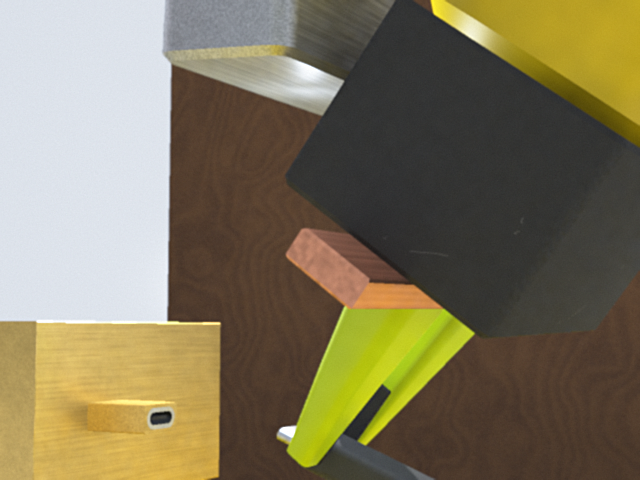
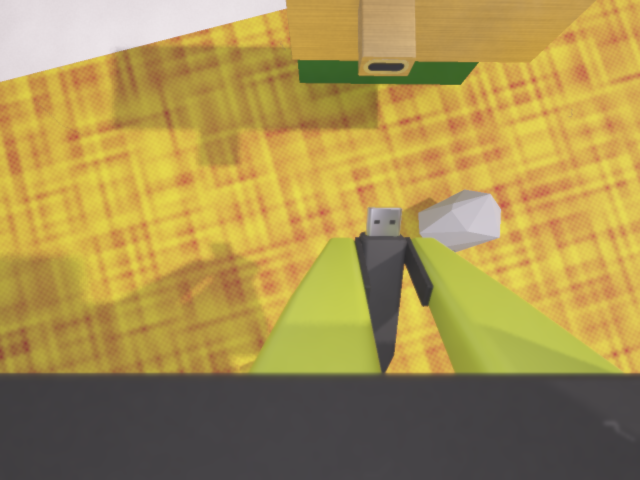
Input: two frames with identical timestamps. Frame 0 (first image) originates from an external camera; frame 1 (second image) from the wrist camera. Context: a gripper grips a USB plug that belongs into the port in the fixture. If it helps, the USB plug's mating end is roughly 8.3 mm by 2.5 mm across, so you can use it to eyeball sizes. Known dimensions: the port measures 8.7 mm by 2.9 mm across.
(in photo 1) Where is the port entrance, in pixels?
[160, 417]
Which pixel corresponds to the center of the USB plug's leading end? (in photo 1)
[286, 431]
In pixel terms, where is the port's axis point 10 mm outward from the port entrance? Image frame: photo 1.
[197, 419]
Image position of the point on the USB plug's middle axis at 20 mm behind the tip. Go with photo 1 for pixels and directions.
[363, 471]
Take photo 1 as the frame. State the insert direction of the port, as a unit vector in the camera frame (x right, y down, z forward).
[-0.89, 0.03, 0.46]
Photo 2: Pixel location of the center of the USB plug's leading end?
[384, 207]
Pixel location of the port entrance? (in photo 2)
[386, 66]
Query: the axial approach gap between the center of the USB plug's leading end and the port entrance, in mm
33.4 mm
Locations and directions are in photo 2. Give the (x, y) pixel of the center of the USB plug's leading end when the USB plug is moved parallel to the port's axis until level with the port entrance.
[382, 71]
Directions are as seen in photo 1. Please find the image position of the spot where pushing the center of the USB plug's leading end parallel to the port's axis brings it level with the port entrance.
[159, 425]
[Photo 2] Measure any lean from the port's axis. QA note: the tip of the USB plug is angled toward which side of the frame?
Right
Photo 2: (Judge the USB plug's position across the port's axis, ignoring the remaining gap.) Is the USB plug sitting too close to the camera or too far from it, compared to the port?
Too far
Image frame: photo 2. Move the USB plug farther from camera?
No
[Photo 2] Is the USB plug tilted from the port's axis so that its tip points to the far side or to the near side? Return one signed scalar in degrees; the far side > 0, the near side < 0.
-21
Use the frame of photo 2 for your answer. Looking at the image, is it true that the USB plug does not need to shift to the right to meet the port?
No
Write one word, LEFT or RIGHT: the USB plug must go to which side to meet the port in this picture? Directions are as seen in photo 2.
RIGHT
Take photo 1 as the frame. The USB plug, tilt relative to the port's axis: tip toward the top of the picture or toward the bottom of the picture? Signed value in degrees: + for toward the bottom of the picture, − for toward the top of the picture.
-21
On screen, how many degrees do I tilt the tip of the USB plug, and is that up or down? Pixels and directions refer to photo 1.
21°, down
